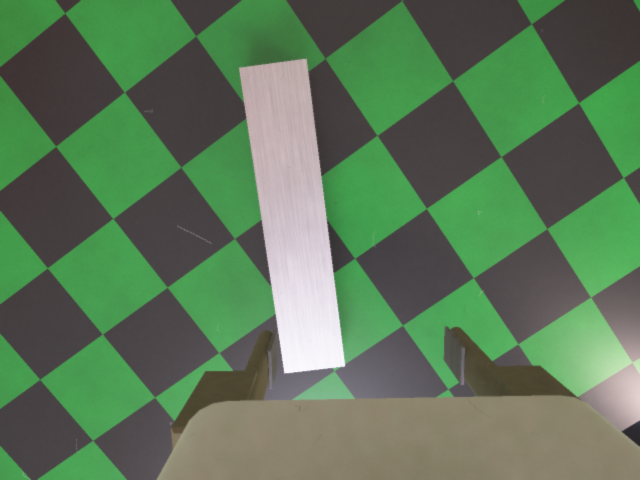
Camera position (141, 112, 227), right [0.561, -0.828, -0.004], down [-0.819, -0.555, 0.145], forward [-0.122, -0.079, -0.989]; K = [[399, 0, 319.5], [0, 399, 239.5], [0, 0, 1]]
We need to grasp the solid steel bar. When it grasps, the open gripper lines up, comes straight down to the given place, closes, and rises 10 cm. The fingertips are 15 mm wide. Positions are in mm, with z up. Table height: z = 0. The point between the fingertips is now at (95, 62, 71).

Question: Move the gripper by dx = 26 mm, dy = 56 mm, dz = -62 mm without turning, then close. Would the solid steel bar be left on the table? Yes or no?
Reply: No

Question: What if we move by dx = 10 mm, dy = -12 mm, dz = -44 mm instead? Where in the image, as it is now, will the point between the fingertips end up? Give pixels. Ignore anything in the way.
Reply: (383, 306)

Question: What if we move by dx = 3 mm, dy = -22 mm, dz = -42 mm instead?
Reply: (390, 329)

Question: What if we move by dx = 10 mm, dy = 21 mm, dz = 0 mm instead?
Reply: (333, 296)
